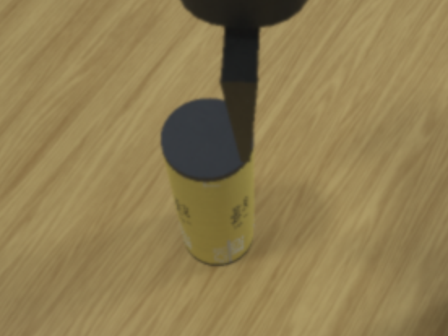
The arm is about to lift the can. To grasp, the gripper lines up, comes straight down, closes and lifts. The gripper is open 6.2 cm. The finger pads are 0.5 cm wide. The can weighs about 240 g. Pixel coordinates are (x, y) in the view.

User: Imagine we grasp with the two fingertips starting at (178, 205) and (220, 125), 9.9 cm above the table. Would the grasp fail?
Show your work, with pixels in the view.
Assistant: Way in: clear.
The fingers overlap it by 3.5 cm from their tips.
Width at the pads: 5.1 cm
Once gripped, the pads press on it about 15° from head-on.
Weight: about 240 g
Center of mass: (213, 192), 0.8 cm horizontally from the middle of where it's gripped
The pads can hold that.
Answer: No.
